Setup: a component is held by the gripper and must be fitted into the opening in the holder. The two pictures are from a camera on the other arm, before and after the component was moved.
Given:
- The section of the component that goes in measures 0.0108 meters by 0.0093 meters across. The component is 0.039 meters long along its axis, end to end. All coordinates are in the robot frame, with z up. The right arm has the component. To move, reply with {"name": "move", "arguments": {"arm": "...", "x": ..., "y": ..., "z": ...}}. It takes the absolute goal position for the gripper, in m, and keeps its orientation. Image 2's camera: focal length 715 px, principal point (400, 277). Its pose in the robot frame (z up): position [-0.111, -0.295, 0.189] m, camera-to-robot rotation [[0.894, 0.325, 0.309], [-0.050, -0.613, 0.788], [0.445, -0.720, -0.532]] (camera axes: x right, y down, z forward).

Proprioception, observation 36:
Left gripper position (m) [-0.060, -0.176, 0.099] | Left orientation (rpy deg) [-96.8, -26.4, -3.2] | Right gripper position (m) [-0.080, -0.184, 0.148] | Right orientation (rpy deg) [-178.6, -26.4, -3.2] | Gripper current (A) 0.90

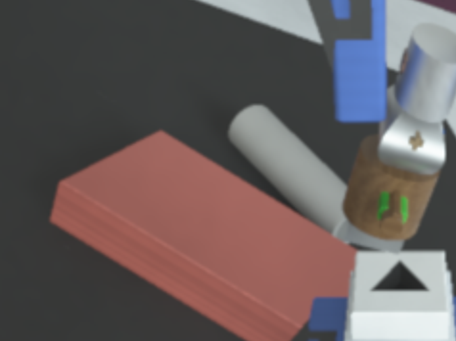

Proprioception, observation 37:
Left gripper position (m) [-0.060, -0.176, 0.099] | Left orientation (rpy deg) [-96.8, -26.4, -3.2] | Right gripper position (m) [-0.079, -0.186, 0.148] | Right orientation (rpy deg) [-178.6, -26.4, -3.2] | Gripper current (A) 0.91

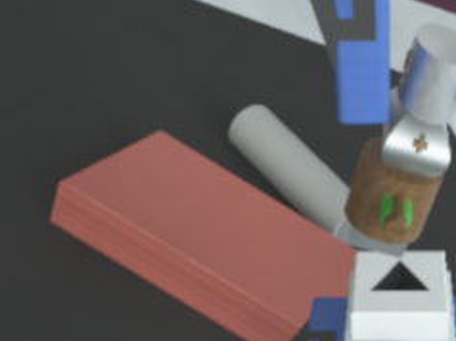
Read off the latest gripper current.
0.91 A
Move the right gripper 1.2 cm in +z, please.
{"name": "move", "arguments": {"arm": "right", "x": -0.079, "y": -0.186, "z": 0.160}}
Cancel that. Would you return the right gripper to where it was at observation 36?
{"name": "move", "arguments": {"arm": "right", "x": -0.080, "y": -0.184, "z": 0.148}}
